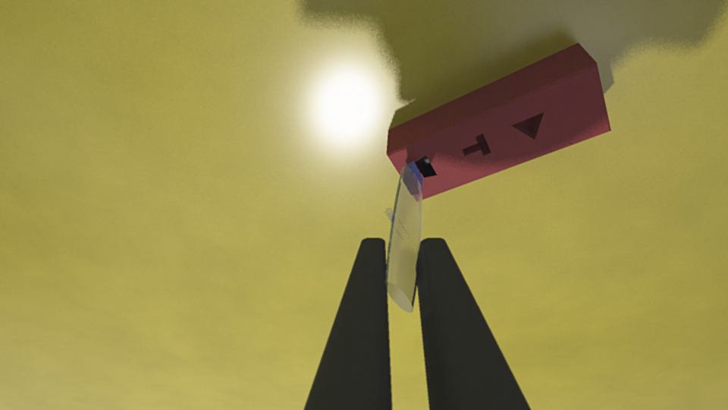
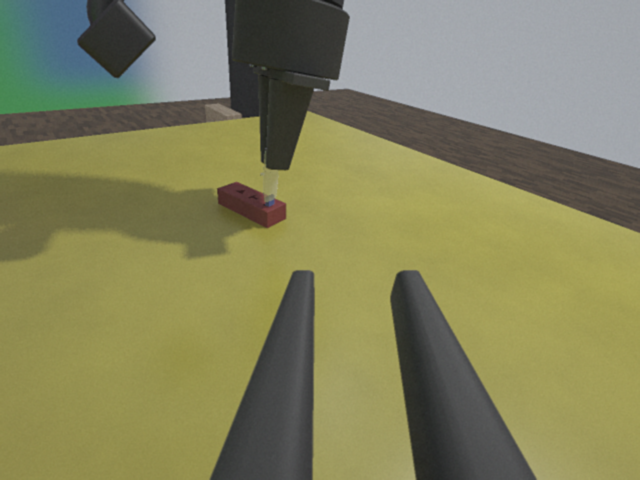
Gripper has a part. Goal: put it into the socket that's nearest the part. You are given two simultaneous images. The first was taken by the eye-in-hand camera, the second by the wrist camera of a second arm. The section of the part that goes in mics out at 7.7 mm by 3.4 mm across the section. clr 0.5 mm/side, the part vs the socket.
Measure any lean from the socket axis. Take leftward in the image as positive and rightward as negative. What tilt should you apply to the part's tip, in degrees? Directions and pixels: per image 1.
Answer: 4.4°
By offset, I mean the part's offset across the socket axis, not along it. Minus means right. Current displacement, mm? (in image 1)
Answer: 3.9 mm
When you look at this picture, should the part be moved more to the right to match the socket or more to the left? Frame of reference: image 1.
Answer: right
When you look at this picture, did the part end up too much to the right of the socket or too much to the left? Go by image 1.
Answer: left
